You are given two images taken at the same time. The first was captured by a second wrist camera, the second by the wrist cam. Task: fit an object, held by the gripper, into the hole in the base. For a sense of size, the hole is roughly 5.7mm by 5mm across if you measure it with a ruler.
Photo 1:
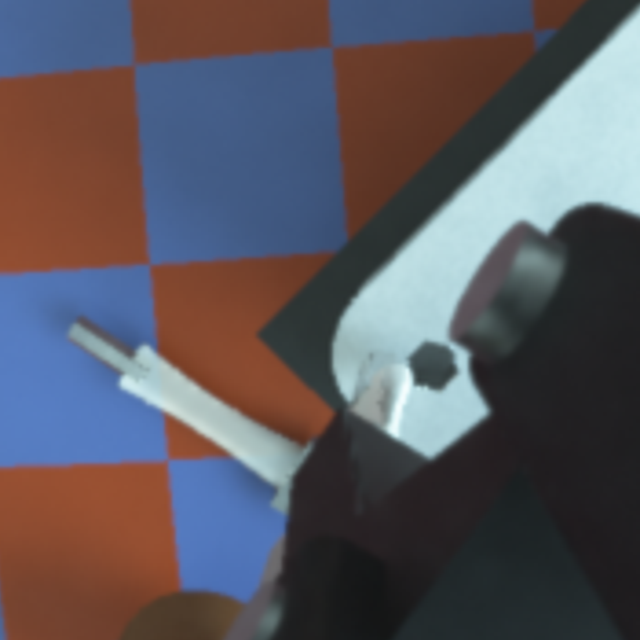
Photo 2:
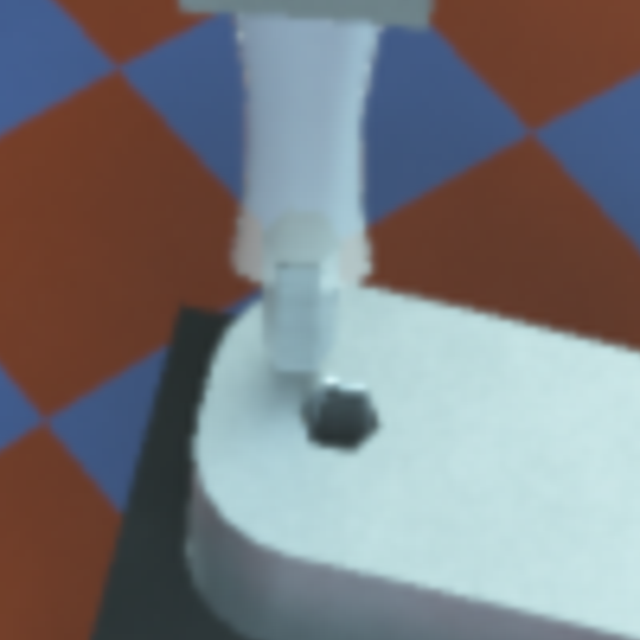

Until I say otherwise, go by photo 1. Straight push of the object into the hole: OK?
No. Tilt the object's back end 4.6° toward the top of the picture, pivoting on its tip. Roll it 7.2° clockwise, as seen from its back end. Shift the object 5 mm to the right. Then guide it straight in.
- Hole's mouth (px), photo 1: (432, 366)
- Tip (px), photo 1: (383, 372)
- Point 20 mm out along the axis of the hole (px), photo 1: (431, 400)
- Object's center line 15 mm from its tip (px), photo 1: (376, 410)
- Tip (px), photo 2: (298, 344)
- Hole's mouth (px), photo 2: (339, 416)
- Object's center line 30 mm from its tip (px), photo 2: (304, 106)
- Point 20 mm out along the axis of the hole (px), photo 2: (371, 265)
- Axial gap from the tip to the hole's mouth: 2 mm
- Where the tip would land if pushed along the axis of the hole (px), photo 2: (295, 362)
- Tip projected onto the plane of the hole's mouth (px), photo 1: (384, 368)

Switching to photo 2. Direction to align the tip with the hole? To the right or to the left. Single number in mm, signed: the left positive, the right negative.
-4

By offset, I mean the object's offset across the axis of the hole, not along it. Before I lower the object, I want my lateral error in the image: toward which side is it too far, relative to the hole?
The left.
